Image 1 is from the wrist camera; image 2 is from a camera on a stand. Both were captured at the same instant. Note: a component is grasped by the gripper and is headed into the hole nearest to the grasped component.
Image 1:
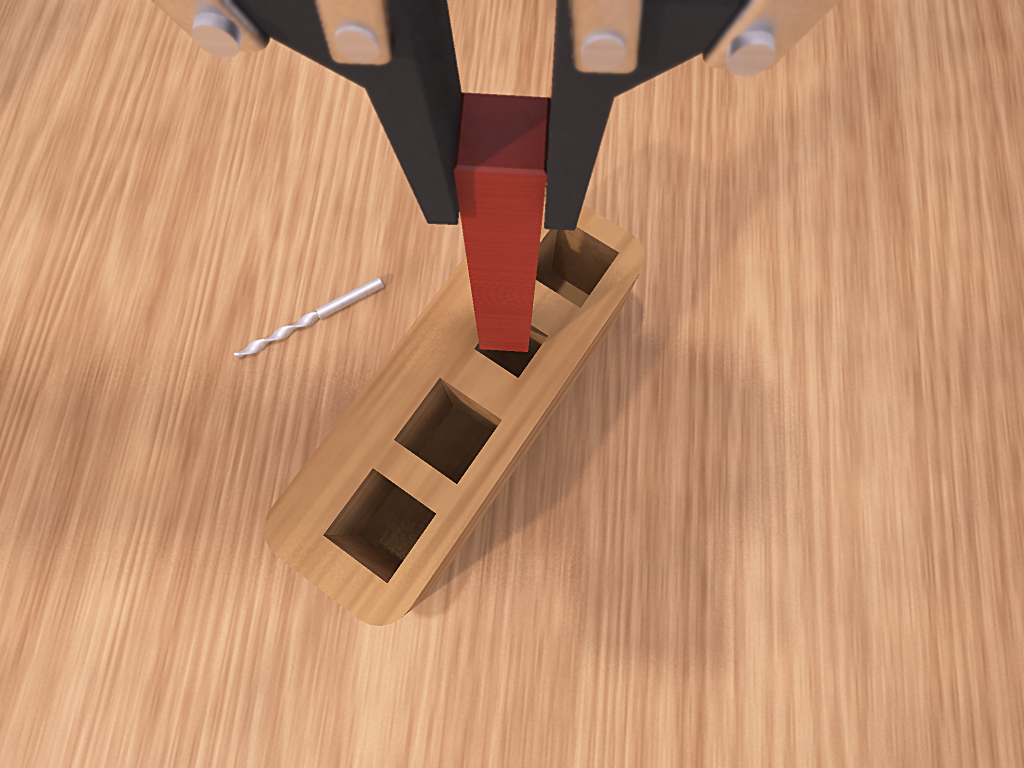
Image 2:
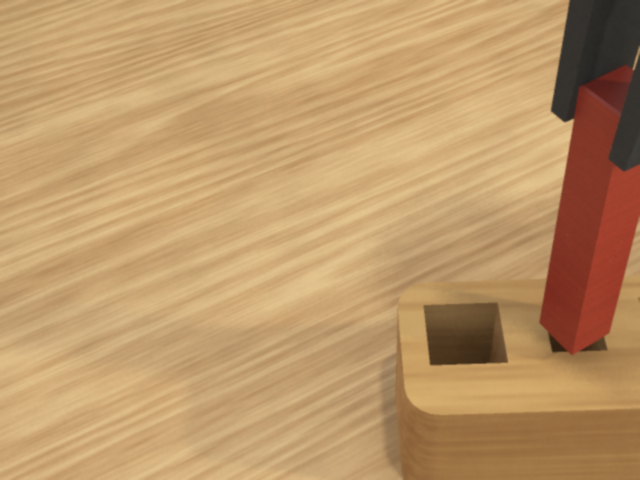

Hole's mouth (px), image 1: [511, 342]
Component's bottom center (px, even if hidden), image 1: [505, 328]
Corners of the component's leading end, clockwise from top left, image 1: [485, 306], [528, 309], [526, 350], [481, 348]
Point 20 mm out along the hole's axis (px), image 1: [511, 321]
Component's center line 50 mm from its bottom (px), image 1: [504, 256]
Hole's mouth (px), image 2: [574, 329]
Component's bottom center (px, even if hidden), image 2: [573, 329]
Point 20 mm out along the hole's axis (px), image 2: [584, 288]
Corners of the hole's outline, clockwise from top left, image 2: [542, 309], [596, 307], [607, 350], [552, 352]
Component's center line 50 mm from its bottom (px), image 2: [597, 217]
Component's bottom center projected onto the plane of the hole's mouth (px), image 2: [571, 337]
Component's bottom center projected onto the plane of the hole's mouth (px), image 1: [505, 333]
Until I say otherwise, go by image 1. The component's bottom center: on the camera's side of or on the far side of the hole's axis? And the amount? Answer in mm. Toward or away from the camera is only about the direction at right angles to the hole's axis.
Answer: Far side, 3.2 mm
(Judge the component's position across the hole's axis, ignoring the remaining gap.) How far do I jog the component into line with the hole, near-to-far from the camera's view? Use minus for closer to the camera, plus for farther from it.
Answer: -3.2 mm
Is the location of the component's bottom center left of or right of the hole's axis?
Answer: Left
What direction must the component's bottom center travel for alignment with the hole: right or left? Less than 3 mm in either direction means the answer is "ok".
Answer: ok
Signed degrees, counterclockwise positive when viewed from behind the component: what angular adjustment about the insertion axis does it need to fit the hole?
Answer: -30.9
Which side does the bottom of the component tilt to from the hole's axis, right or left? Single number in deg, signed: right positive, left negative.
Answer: -0.4
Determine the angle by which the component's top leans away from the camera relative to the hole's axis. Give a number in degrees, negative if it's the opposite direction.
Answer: 0.7
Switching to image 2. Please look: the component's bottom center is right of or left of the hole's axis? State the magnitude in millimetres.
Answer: Left, 0.3 mm
